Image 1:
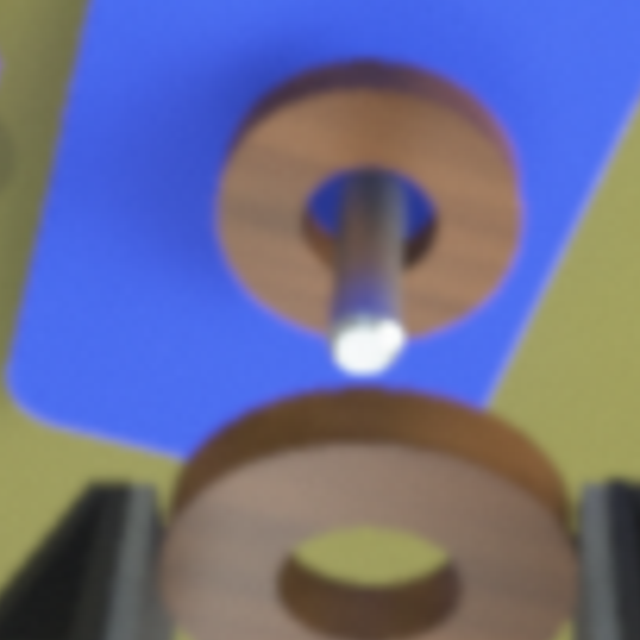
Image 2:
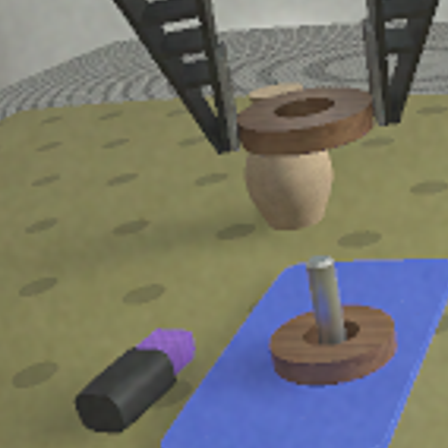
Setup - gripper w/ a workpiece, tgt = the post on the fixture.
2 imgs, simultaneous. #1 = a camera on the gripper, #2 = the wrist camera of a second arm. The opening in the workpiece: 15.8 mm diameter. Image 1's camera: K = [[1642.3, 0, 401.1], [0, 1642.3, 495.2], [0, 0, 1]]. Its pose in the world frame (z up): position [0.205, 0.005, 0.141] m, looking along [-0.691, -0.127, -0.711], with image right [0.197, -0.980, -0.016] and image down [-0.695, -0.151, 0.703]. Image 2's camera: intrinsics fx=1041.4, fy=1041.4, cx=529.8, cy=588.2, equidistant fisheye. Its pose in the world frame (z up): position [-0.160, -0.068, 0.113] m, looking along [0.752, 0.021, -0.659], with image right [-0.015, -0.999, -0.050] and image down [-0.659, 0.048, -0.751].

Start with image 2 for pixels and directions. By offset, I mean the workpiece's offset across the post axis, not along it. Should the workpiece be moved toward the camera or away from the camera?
toward the camera

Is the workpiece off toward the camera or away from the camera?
away from the camera

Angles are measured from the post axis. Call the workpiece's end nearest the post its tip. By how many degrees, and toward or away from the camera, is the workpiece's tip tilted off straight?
3 degrees, away from the camera.

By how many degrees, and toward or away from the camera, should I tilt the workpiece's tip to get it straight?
3 degrees, toward the camera.

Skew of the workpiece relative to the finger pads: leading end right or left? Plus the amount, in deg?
0 degrees
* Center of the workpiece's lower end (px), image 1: (371, 526)
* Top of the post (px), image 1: (363, 351)
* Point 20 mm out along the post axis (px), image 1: (356, 484)
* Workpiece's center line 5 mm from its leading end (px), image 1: (369, 570)
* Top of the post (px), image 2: (319, 258)
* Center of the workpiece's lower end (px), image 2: (307, 132)
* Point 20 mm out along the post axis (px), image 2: (308, 189)
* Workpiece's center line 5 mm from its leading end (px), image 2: (305, 114)
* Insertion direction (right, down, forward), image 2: [0.05, 0.75, 0.66]
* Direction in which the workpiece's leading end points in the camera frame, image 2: [0.04, 0.71, 0.70]
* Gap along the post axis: 33.3 mm
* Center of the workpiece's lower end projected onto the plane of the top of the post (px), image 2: (325, 247)
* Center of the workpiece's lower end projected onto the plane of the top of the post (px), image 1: (380, 291)
